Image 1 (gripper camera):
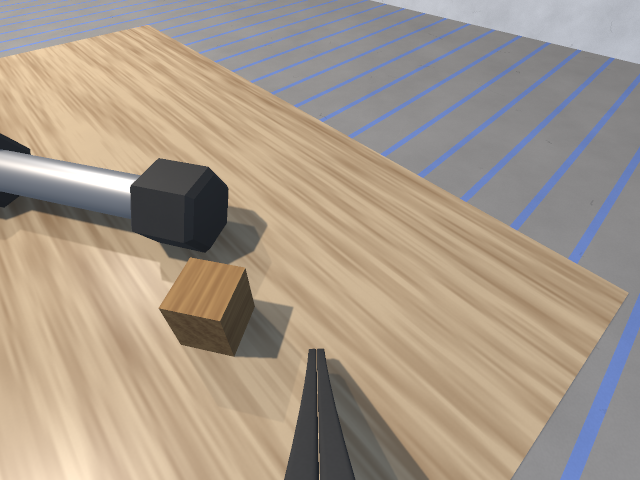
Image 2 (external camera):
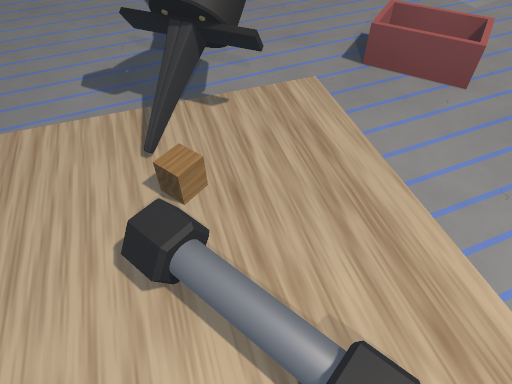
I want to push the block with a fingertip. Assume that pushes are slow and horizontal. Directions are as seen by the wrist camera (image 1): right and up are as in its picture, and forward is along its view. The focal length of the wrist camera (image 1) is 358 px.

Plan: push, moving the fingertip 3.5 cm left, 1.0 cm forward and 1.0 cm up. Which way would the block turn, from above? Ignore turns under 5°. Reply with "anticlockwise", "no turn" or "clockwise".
no turn
